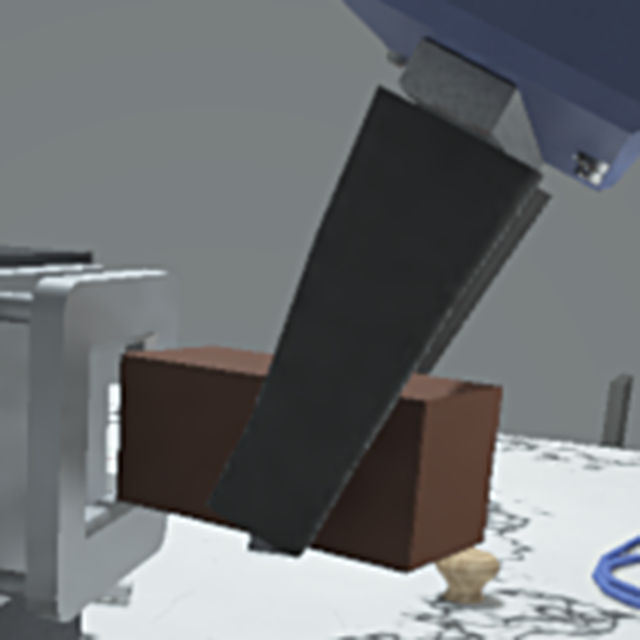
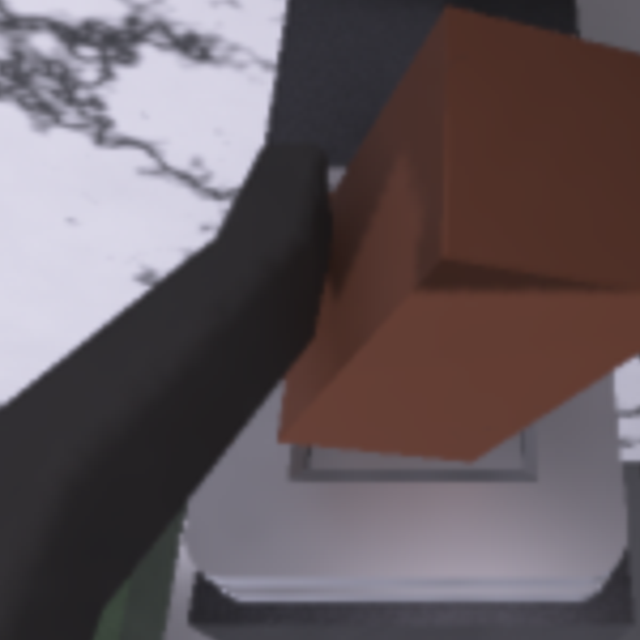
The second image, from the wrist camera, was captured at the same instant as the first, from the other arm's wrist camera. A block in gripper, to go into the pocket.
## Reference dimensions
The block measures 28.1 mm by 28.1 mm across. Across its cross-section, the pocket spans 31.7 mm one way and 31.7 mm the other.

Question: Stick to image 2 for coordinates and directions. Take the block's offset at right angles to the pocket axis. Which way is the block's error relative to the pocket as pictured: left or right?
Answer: Left

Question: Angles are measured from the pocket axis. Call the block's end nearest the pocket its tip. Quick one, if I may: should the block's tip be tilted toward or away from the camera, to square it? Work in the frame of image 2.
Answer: Toward

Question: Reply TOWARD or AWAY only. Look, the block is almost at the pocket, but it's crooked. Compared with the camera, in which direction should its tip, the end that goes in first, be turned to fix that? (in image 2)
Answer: TOWARD

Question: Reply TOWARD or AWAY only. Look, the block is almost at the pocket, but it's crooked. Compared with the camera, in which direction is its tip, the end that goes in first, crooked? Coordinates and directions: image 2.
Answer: AWAY

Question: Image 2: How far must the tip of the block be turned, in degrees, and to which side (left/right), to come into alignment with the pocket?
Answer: 21 degrees, right
